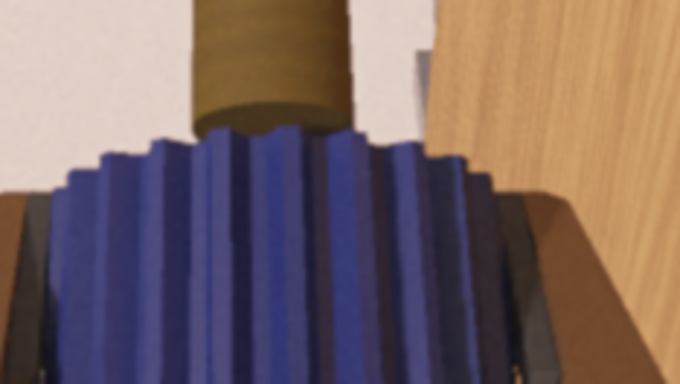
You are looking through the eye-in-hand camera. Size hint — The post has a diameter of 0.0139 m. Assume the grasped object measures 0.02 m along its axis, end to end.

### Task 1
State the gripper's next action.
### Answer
It's lined up and straight, so slide it straight on.
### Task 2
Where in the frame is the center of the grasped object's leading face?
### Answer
(274, 200)
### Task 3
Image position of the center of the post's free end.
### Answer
(273, 130)
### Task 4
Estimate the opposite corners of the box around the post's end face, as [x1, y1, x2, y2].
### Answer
[191, 101, 356, 156]
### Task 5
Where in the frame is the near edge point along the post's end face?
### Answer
(273, 101)
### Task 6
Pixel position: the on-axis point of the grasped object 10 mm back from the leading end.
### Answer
(277, 331)
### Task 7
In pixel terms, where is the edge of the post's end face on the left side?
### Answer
(190, 131)
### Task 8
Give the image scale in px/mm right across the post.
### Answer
12.0
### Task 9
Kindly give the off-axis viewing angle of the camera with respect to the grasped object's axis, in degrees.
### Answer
73.6°
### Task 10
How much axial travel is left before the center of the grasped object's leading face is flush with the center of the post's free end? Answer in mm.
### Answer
5.8 mm
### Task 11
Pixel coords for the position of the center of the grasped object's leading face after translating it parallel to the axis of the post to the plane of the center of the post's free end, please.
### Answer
(272, 130)
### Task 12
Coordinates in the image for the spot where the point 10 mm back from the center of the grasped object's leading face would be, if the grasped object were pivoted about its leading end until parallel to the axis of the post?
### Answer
(277, 331)
